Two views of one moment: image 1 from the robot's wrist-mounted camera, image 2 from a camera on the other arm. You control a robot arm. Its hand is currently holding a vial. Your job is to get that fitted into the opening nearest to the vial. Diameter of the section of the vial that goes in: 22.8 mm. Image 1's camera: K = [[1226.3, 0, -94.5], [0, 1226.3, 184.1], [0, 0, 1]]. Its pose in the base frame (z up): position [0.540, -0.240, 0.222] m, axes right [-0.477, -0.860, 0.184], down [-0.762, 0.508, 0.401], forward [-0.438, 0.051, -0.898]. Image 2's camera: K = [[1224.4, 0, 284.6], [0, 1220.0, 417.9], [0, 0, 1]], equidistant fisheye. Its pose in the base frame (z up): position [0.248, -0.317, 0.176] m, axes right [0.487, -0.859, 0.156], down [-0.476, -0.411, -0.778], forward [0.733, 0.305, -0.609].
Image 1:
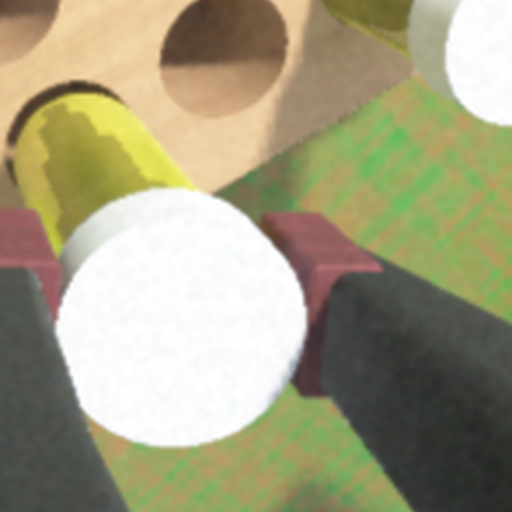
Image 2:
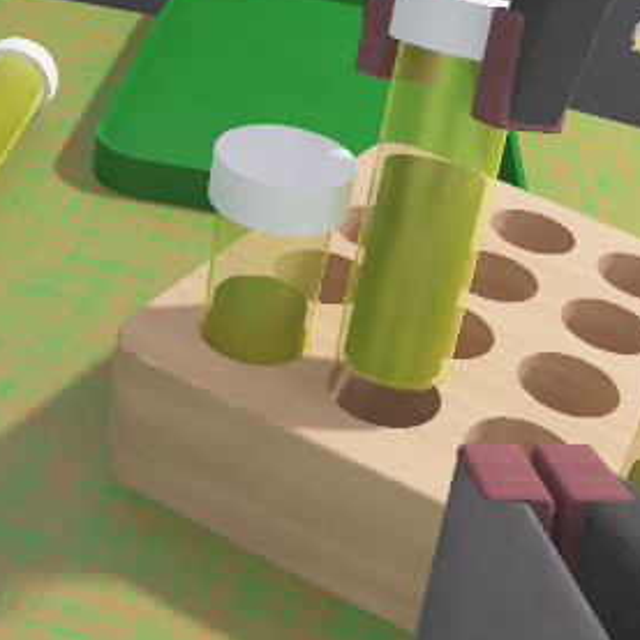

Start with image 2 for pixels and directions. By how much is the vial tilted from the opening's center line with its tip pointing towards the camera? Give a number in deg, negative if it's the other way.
12.6

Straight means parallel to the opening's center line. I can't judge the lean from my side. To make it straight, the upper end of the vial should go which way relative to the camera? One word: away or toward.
toward
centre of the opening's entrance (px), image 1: (70,144)
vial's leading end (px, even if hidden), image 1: (81,158)
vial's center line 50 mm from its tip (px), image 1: (138,259)
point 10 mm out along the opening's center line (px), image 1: (88,167)
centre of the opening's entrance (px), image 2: (384,391)
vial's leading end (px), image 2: (390,367)
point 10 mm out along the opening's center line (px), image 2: (394,351)
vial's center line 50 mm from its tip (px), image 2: (445,123)
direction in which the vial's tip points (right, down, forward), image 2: [-0.18, 0.89, 0.42]
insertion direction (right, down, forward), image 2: [-0.16, 0.78, 0.61]
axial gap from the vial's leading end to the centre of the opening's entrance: 6.0 mm
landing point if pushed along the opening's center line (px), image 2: (383,391)
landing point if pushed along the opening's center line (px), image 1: (70,145)

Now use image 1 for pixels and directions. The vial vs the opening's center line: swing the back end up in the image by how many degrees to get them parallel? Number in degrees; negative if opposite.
-7.8

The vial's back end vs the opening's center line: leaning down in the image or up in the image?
up
